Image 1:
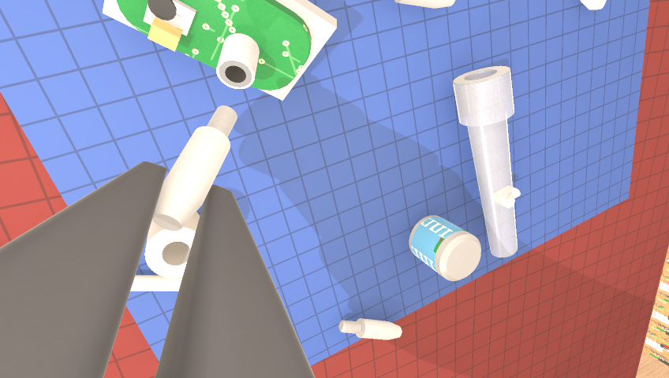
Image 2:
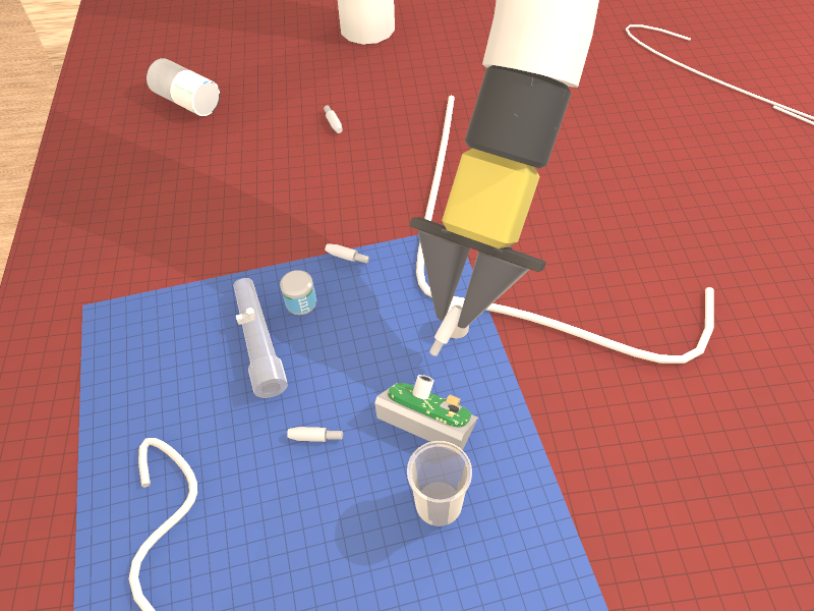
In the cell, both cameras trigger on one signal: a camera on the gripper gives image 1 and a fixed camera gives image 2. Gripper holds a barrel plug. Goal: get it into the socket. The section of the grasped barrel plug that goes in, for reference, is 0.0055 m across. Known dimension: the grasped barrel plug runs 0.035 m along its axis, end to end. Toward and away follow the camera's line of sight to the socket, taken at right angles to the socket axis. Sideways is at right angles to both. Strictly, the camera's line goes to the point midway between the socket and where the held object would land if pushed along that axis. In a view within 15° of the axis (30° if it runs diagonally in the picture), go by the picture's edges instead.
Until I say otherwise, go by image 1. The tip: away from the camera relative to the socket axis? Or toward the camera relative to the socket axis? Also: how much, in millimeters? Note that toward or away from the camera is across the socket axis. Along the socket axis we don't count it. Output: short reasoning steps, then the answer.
Image 1: tip at (227, 112), socket at (235, 74)
Image 2: tip at (432, 354), socket at (425, 378)
Let g be the gap along the axis, d the offset away from image 1's camera, and s the offset to the right in image 1
s ≈ 0.3 mm
In image 1 it looks 9.8 mm out along the axis: 0.65 g + 0.76 d = 9.8
In image 2 it looks 15.9 mm out along the axis: 0.94 g + 0.33 d + 0.01 s = 15.9
Solving: g = 17.7 mm, d = -2.2 mm
=> 2.2 mm toward
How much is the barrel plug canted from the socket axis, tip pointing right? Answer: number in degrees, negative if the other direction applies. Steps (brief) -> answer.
Tip at (227, 112)
30 mm back along its center line: (178, 202)
If it were straight, that would be at (204, 211)
The difference has a component of 27.7 px left
At about 5.1 px/mm, that's 27.7 / 5.1 = 5.4 mm
Its back end leans asin(5.4 / 30) = 10° that way, so its tip points right
=> 10
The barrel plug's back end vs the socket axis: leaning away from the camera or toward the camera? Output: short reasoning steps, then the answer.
If it were straight, the barrel plug would be seen about 46° from end-on
It's seen about 45° from end-on
Its back end leans 46 - 45 = 1° toward the camera, so its tip points away from the camera
=> Toward
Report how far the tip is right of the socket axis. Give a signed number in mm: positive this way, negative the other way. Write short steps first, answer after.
Tip at (227, 112), socket at (235, 74)
Gap along the axis ≈ 17.6 mm
Pushed straight in, it lands at (238, 69)
Its miss has a component of 1.2 px right
Scale that way ≈ 3.66 px/mm
Offset = 1.2 / 3.66 = 0.3 mm
=> 0.3
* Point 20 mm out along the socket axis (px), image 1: (223, 124)
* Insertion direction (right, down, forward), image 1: [0.00, -0.83, 0.56]
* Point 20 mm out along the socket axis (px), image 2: (434, 350)
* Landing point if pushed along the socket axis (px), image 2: (424, 379)
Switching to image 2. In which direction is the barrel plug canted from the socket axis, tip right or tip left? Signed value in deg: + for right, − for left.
-10
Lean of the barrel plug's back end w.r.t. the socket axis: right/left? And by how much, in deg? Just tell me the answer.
10° right
